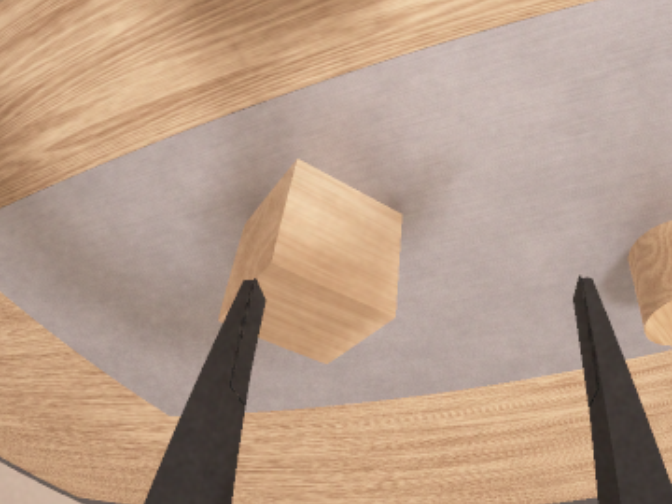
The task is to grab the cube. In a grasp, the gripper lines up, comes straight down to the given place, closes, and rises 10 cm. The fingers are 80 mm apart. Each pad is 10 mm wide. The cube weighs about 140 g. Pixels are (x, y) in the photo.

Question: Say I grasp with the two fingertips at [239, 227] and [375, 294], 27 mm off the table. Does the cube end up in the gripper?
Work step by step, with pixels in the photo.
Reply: Way in: clear.
The fingers overlap it by 34 mm from their tips.
Width at the pads: 61 mm
Once gripped, the pads press on it head-on.
Weight: about 140 g
Center of mass: [311, 266], 2 mm horizontally from the middle of where it's gripped
The pads can hold that.
Answer: Yes.
